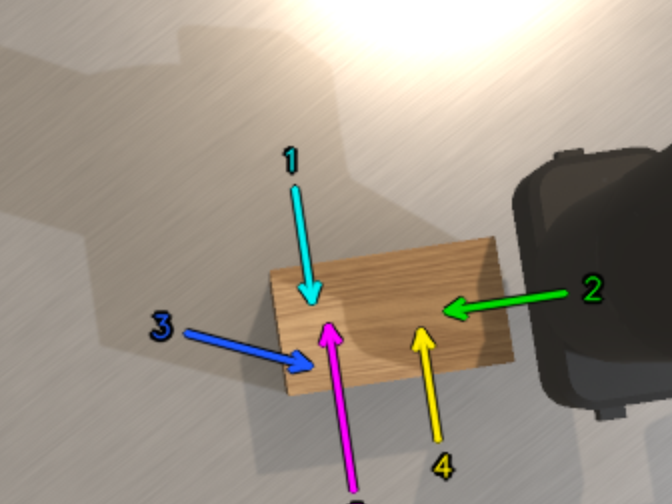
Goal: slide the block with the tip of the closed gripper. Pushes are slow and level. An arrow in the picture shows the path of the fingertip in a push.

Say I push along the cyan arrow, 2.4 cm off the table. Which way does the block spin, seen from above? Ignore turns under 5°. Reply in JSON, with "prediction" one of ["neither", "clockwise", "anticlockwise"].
{"prediction": "anticlockwise"}
